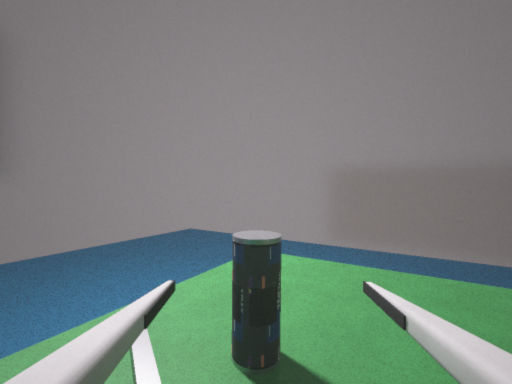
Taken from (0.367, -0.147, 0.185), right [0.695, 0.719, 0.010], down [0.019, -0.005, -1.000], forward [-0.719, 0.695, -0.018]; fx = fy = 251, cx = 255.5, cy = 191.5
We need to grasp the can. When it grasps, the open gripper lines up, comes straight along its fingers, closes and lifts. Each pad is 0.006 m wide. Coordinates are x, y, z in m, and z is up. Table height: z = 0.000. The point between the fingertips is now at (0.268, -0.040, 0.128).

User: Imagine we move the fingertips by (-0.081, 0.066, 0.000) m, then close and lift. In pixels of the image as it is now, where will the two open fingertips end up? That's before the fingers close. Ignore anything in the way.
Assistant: (199, 245) and (309, 245)

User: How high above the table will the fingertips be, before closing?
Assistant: 0.128 m

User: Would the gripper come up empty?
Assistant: Yes

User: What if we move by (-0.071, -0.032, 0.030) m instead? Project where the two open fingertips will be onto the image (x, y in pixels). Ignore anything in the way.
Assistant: (84, 225) and (241, 226)

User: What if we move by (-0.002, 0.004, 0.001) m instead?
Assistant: (179, 281) and (362, 282)

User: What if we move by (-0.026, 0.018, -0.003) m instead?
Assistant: (181, 272) and (336, 273)

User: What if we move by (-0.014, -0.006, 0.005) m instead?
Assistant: (155, 272) and (335, 273)

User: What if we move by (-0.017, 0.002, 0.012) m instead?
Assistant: (166, 257) and (338, 258)

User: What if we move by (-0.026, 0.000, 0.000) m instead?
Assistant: (156, 273) and (322, 274)

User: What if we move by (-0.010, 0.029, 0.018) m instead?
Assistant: (209, 244) and (367, 245)

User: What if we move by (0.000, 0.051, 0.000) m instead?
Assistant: (242, 266) and (392, 267)
